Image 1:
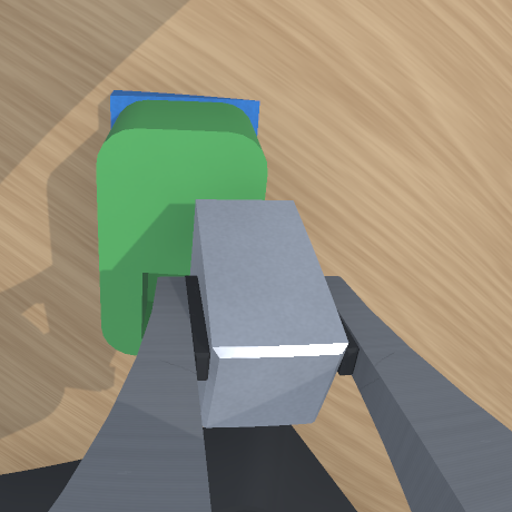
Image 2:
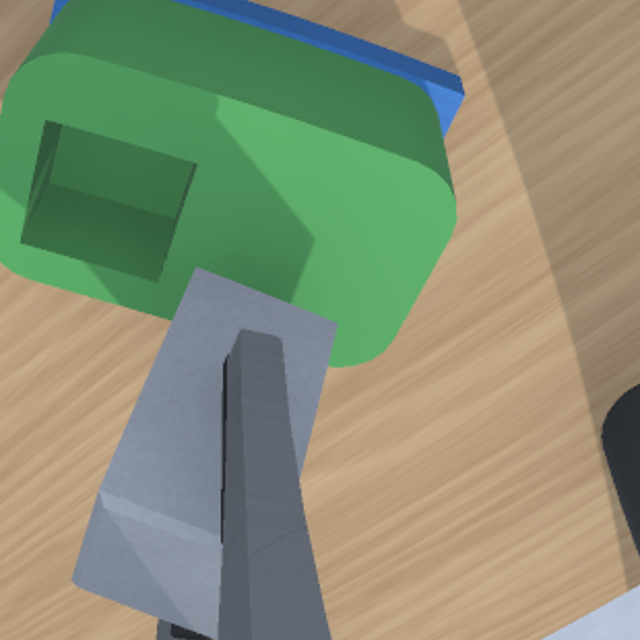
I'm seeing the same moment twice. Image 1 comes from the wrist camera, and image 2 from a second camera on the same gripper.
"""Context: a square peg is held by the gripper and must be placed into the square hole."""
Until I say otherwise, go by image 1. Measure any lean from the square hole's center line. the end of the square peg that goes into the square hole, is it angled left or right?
left
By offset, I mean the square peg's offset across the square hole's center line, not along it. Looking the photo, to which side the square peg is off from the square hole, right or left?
Right
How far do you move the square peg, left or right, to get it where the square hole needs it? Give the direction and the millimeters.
13.6 mm left
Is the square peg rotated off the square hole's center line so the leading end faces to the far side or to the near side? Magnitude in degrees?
Near side, 8°
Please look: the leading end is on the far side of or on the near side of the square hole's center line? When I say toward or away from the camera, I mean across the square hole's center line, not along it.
Near side
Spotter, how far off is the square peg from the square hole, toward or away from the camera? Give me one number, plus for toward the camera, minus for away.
+23.6 mm
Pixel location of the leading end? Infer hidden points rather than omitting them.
(239, 237)
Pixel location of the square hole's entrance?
(183, 310)
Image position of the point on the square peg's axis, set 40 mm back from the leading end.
(269, 386)
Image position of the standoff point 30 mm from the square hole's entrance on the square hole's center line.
(178, 395)
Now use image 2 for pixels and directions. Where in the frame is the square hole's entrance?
(104, 204)
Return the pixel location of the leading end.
(246, 340)
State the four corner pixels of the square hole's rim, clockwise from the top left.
(45, 119), (197, 163), (158, 283), (19, 243)
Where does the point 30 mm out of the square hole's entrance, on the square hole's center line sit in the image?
(52, 342)
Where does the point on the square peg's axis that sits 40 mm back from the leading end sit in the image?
(168, 567)
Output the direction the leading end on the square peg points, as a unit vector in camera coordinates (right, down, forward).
[0.24, -0.71, 0.66]
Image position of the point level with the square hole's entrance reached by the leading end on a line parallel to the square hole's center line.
(250, 313)
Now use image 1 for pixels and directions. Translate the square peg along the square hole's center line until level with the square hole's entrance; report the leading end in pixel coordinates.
(237, 224)
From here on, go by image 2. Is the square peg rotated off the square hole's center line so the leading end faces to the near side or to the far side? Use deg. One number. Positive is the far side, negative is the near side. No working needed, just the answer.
-4
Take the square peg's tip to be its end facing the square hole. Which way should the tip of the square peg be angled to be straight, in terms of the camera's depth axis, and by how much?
Away from the camera, 4°
